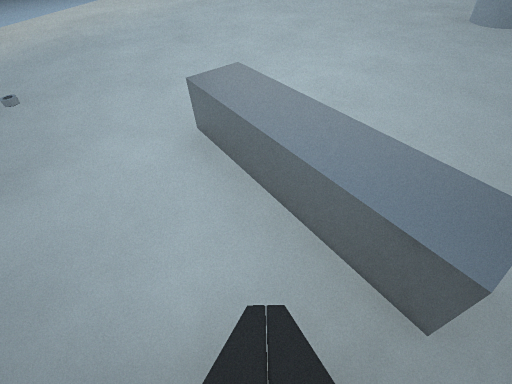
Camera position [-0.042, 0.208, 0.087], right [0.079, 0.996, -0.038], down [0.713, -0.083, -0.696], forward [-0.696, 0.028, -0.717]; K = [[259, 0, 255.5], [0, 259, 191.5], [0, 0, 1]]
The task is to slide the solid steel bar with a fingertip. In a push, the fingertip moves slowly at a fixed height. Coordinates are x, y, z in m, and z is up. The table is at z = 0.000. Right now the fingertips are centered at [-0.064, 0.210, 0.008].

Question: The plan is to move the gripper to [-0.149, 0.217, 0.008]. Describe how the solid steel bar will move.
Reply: It slides, and turns clockwise by about 10° (seen from above).
